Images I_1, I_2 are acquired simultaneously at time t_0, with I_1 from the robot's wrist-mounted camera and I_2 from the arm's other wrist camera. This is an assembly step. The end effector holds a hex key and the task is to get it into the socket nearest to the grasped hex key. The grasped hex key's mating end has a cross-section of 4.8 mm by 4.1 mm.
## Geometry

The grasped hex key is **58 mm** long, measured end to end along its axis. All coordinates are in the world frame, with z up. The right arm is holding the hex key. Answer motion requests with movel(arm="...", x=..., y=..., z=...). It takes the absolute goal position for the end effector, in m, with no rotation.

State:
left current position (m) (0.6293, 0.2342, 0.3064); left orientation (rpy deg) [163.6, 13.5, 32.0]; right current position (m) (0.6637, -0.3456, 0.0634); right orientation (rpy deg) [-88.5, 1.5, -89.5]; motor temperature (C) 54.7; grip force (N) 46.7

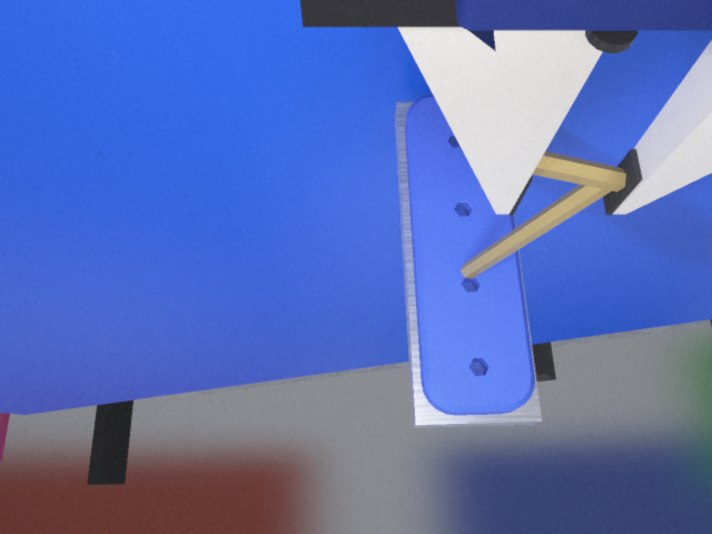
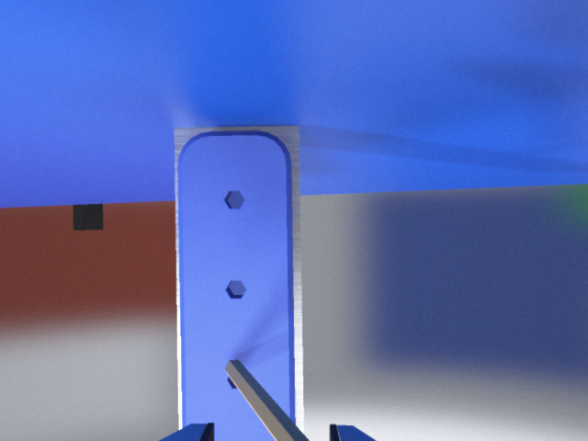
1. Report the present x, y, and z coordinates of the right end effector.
(0.6637, -0.3456, 0.0634)
